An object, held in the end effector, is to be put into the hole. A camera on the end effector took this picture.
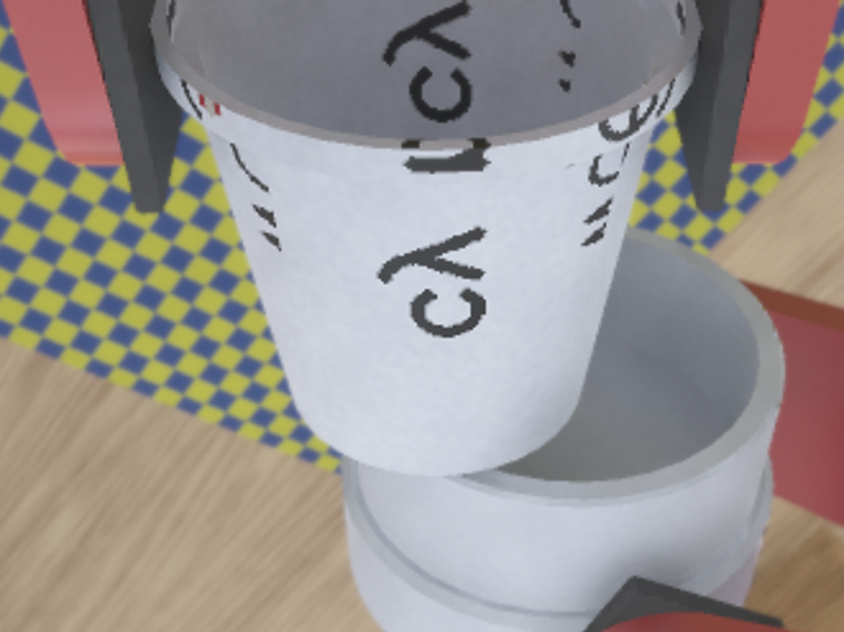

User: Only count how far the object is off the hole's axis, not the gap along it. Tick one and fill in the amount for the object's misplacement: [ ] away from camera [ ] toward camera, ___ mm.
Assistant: Toward camera, 4 mm

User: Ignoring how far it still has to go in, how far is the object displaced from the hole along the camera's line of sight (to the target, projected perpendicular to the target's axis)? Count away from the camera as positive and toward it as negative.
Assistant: -4 mm

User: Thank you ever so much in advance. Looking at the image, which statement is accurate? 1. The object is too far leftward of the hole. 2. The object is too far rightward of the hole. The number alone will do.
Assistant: 1

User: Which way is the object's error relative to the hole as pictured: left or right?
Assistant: Left
